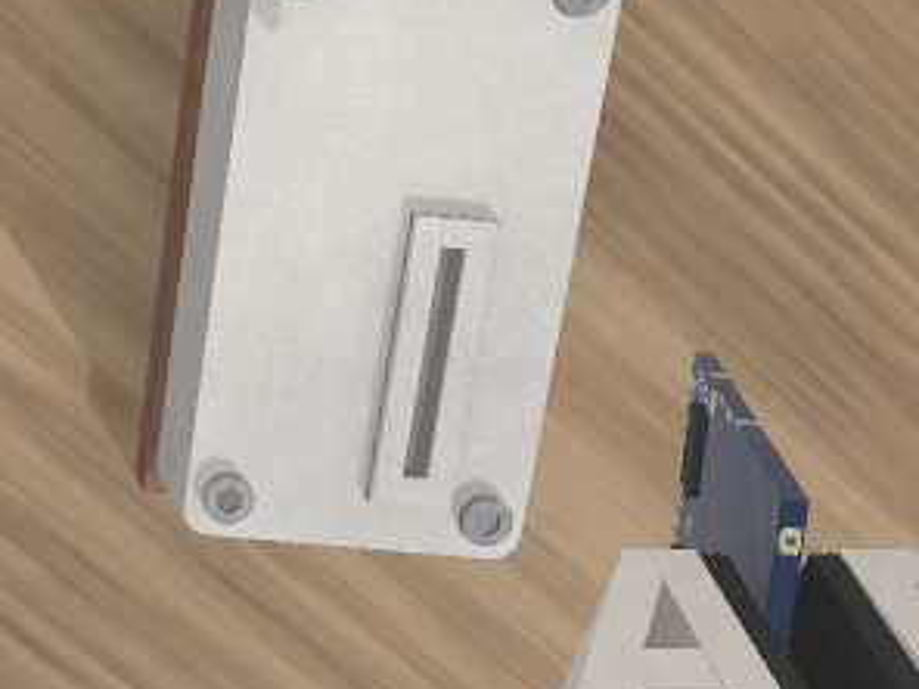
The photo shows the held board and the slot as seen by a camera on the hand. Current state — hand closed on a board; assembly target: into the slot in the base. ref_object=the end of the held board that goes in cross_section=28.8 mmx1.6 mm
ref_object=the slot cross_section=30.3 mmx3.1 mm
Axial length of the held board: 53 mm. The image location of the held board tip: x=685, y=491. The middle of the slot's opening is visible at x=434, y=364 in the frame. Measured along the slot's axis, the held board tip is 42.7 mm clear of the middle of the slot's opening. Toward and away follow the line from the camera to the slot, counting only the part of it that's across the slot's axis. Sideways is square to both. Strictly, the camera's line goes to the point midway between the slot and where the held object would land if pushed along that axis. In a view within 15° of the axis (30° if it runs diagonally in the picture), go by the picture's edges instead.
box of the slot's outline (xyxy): [403, 247, 465, 477]
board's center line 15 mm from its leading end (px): x=702, y=536
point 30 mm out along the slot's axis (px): x=527, y=412
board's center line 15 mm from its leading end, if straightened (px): x=771, y=535
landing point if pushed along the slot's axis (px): x=517, y=405

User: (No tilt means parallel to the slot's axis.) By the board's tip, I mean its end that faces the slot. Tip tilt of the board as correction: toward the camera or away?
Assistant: As correction, the tip should be tilted 19° toward the camera.

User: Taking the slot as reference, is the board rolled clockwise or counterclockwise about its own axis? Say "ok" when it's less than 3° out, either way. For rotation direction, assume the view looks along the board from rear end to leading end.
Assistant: counterclockwise

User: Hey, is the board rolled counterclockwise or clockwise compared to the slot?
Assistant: counterclockwise

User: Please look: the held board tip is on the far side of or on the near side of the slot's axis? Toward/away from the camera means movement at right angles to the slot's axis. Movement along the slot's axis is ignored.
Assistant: far side

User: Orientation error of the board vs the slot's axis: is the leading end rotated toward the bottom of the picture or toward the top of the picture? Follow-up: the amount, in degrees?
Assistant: up, 11°

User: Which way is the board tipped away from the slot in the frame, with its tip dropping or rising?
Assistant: rising
